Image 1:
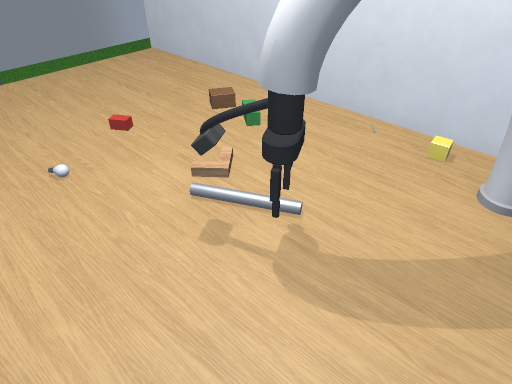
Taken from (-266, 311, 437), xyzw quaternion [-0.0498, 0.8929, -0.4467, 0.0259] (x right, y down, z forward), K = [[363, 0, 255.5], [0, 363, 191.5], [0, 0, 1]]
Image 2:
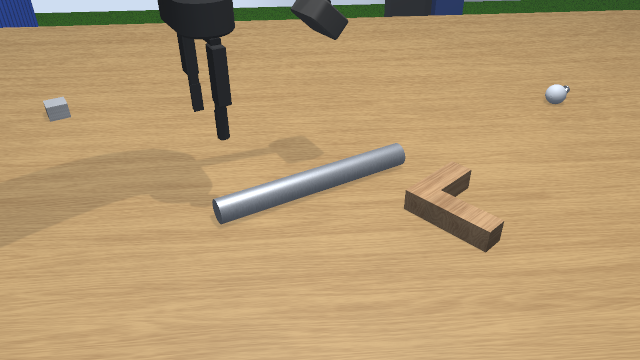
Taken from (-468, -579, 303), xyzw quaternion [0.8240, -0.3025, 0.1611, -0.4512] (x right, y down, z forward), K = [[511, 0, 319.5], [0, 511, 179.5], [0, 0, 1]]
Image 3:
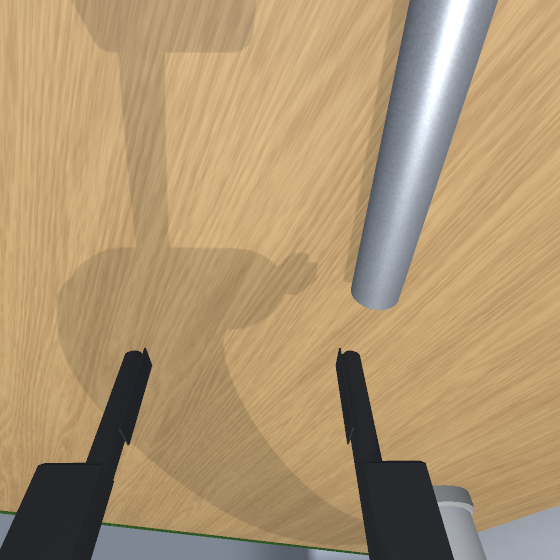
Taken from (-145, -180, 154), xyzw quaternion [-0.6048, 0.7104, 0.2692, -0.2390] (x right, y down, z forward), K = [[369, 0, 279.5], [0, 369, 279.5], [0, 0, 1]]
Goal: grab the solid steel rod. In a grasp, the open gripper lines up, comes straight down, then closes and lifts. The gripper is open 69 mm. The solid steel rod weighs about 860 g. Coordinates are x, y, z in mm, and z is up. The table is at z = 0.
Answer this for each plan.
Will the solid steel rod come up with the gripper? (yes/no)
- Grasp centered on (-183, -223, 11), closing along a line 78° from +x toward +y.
yes
